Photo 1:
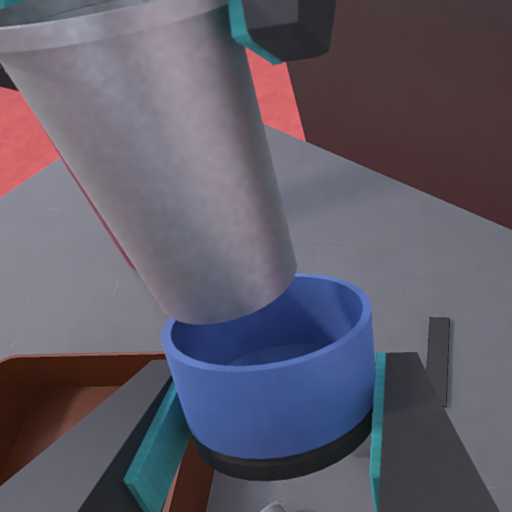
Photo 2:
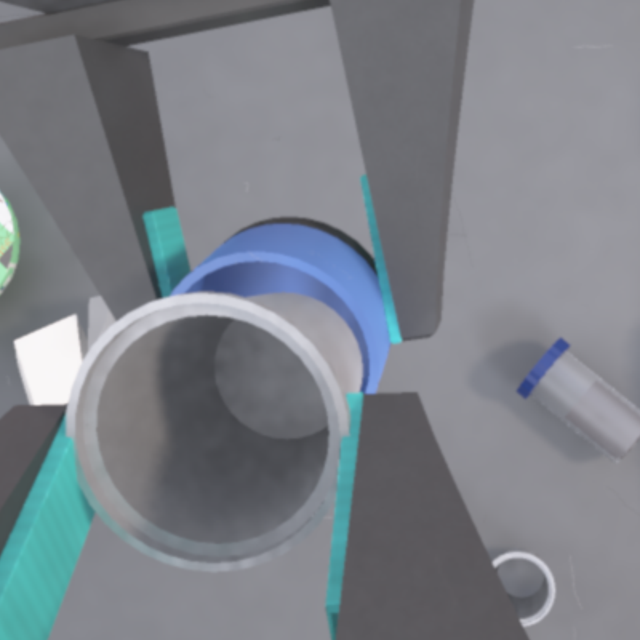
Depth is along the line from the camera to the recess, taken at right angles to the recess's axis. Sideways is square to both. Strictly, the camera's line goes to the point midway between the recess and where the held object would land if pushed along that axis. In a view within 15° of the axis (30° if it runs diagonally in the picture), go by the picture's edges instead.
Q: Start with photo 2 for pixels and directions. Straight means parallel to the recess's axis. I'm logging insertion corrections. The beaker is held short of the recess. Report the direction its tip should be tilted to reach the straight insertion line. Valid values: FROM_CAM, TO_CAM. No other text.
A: TO_CAM
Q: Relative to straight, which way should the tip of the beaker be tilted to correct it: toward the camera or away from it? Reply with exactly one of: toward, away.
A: toward
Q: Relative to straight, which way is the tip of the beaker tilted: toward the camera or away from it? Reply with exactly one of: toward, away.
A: away
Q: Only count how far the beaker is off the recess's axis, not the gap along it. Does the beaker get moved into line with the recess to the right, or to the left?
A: left
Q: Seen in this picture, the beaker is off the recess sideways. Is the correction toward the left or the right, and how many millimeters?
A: Toward the left, 3.2 mm
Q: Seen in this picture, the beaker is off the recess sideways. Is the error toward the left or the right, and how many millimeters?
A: Toward the right, 3.2 mm
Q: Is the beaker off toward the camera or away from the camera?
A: toward the camera
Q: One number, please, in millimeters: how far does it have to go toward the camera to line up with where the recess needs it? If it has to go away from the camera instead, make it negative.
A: -4.6 mm
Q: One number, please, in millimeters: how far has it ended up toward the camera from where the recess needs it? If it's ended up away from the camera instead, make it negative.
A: +4.6 mm
